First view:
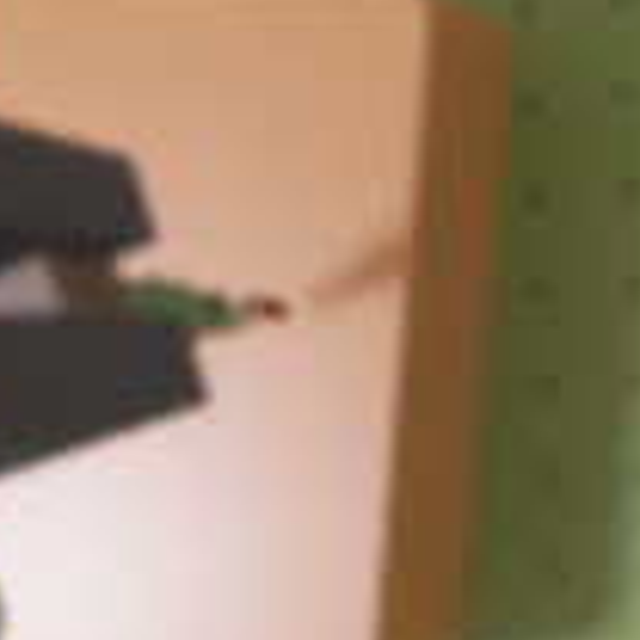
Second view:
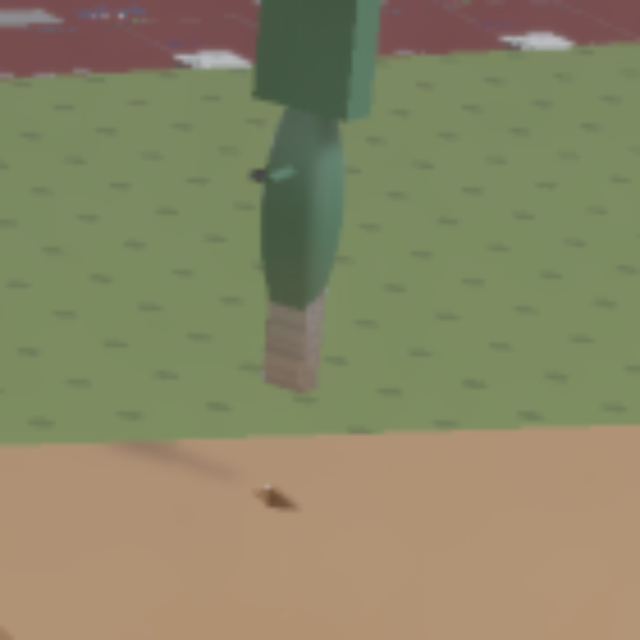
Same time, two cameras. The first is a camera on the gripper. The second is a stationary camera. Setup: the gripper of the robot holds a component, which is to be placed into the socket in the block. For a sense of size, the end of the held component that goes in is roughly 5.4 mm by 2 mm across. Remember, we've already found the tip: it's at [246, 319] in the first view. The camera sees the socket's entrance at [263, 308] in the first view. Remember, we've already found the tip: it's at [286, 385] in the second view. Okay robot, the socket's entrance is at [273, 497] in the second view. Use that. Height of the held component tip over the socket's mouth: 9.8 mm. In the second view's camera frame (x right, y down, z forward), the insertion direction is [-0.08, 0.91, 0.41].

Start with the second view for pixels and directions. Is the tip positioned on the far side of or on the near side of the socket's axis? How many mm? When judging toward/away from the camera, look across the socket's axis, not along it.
1.9 mm to the far side

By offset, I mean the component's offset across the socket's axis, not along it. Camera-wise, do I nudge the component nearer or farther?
nearer

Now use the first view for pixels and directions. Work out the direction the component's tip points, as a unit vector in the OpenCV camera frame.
[0.42, 0.00, 0.91]

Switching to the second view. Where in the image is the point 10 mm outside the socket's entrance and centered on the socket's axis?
[287, 390]

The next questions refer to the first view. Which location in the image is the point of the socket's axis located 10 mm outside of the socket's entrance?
[231, 311]

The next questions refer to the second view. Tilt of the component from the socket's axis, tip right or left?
right

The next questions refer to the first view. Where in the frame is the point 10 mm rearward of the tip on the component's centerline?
[211, 319]

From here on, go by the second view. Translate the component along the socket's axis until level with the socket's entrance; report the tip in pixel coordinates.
[273, 490]

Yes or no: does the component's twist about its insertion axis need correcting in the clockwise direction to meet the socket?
Yes

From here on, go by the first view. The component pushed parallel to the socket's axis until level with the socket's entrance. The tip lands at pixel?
[278, 316]

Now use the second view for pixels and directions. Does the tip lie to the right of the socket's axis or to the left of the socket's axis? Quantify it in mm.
0.1 mm left

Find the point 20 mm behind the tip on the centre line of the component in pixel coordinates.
[305, 165]

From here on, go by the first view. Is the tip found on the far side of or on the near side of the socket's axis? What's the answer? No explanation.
near side

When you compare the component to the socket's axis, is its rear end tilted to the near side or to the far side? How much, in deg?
0°
